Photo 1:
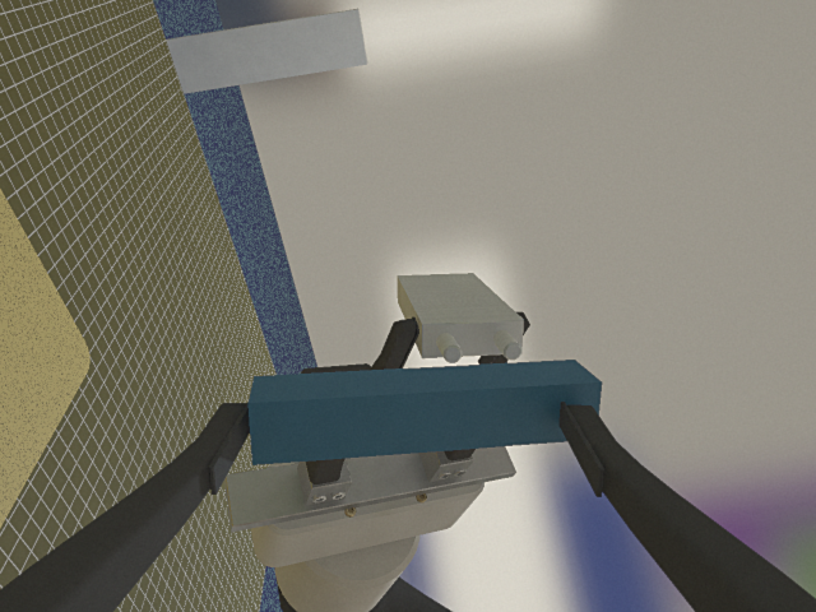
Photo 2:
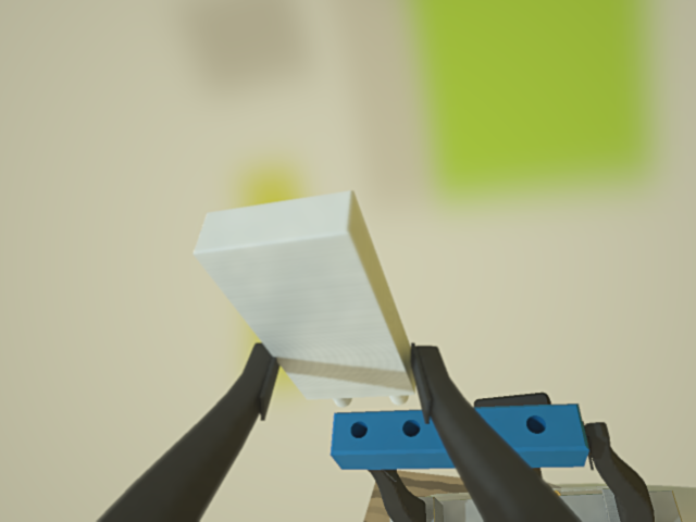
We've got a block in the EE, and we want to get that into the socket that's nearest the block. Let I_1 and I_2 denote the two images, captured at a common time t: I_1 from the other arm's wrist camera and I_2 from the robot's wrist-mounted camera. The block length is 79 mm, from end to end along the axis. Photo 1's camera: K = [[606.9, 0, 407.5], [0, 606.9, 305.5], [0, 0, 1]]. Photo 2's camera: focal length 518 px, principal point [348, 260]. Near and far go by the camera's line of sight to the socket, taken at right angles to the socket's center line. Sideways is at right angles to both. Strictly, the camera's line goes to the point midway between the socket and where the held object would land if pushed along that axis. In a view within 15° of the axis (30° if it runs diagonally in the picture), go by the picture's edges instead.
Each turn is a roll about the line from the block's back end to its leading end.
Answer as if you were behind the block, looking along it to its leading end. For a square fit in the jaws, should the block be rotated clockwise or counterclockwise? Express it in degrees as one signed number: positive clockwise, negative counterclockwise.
-4

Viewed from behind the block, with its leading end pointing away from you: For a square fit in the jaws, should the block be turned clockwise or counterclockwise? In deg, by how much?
4 degrees counterclockwise

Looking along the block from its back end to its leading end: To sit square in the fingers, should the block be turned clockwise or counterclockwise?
counterclockwise

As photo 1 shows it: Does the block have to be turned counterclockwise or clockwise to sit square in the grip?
clockwise
